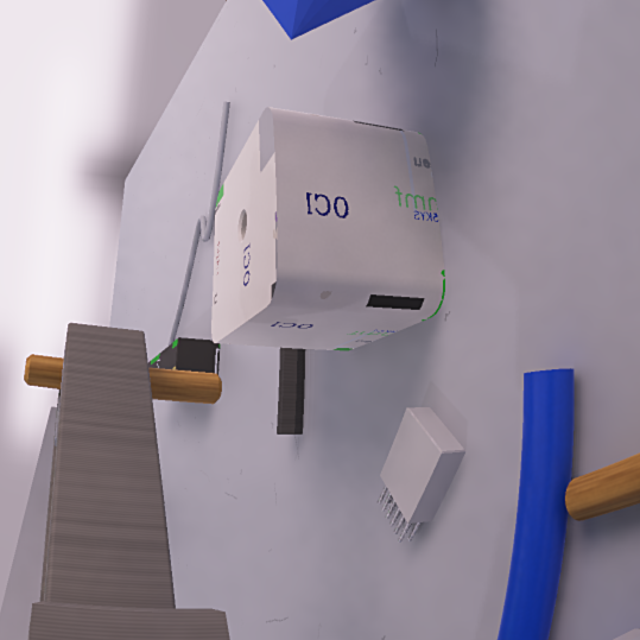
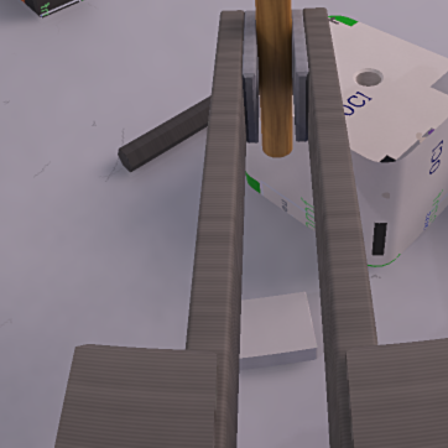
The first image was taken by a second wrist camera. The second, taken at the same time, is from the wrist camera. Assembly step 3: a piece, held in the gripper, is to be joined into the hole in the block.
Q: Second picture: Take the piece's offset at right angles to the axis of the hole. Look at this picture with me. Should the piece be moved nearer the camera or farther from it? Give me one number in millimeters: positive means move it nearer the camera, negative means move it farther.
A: -34 mm
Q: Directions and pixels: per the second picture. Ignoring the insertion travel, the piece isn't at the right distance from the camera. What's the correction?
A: Move it farther from the camera.
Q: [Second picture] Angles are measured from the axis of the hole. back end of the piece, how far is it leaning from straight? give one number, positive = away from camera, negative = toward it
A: -2°
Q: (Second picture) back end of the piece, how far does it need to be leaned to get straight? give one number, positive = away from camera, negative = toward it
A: +2°
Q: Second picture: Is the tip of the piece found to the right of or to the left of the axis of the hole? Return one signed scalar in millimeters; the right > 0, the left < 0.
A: -21
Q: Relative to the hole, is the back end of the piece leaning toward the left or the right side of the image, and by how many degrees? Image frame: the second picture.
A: Toward the right side, 2 degrees
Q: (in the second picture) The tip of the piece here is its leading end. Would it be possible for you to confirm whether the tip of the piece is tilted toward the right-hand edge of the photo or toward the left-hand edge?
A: It is tilted toward the left-hand edge.
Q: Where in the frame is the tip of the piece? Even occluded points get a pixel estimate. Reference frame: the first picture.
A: (218, 389)
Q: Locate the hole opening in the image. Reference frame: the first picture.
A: (242, 225)
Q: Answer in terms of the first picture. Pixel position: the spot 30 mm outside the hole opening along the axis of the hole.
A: (117, 212)
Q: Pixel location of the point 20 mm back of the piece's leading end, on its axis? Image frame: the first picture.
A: (123, 380)
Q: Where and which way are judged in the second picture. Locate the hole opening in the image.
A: (368, 77)
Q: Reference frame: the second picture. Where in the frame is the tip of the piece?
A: (277, 150)
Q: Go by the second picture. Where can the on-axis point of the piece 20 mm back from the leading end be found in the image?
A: (275, 75)
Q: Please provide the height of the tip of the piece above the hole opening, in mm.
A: 6
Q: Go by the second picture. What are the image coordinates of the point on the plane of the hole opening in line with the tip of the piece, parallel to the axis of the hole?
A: (279, 170)
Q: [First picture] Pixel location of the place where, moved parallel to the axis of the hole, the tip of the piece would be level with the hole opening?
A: (246, 390)
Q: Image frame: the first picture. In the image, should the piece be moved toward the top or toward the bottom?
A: Top
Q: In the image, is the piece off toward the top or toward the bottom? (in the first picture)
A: Bottom
